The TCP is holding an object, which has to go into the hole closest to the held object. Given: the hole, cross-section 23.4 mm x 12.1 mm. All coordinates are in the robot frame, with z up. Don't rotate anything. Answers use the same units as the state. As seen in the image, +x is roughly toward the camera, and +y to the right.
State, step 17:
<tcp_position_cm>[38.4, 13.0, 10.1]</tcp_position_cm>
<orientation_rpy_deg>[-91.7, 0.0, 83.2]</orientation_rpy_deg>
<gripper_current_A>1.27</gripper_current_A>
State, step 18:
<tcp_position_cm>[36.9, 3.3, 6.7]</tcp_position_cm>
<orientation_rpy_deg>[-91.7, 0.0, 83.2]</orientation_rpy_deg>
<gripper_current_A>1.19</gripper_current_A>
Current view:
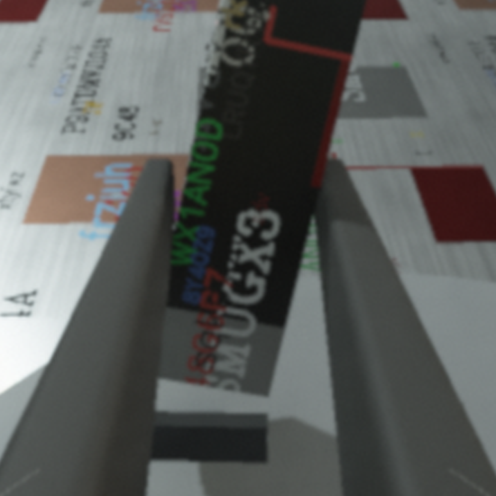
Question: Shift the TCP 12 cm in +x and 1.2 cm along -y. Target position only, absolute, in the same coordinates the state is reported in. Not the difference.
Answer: [48.9, 2.1, 6.7]
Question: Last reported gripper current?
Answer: 1.19 A
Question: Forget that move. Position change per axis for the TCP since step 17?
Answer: [-1.5, -9.7, -3.4]
